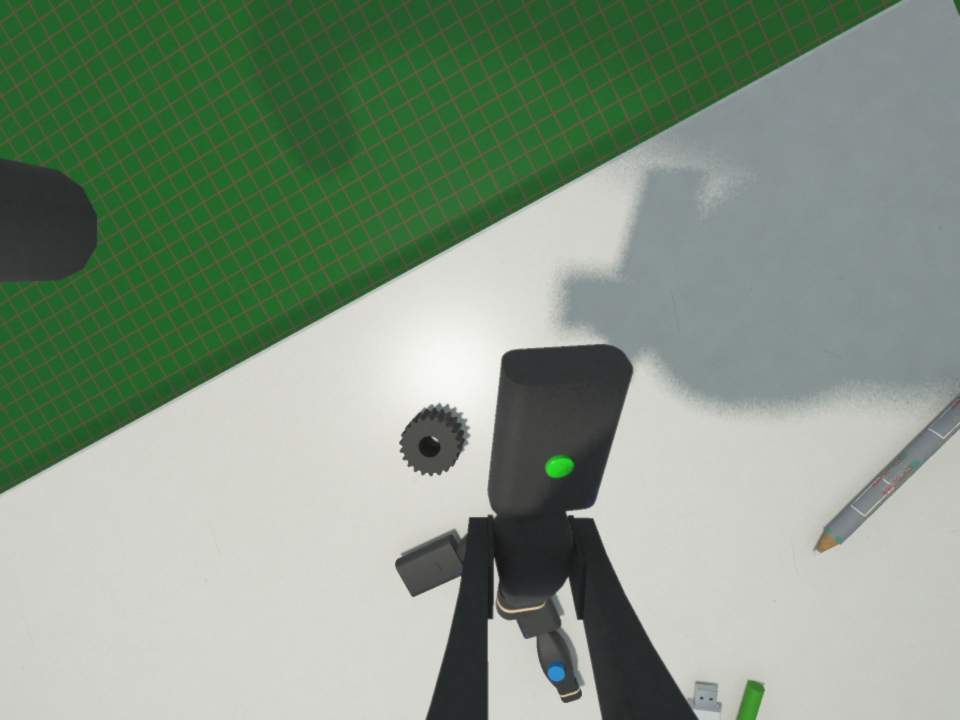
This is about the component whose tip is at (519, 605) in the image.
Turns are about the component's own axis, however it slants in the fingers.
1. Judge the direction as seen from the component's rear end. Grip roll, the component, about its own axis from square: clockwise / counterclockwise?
Counterclockwise
